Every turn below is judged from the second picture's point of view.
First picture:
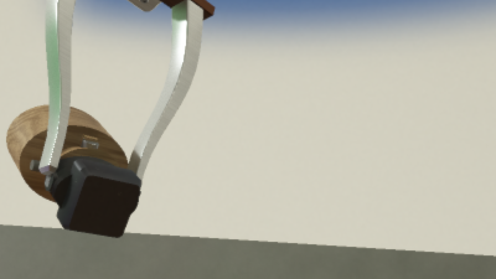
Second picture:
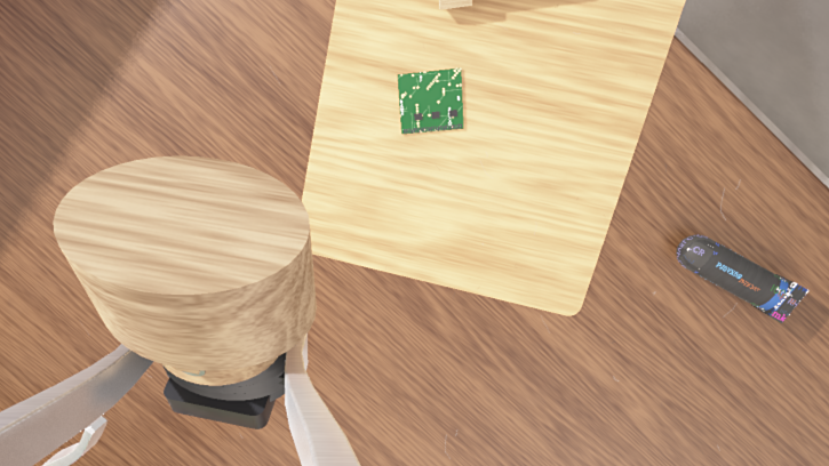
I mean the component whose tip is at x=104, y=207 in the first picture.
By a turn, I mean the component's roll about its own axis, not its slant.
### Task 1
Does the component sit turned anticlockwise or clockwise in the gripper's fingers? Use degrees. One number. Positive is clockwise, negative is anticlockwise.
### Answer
+12
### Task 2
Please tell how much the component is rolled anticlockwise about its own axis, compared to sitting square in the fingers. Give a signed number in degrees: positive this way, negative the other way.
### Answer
-12
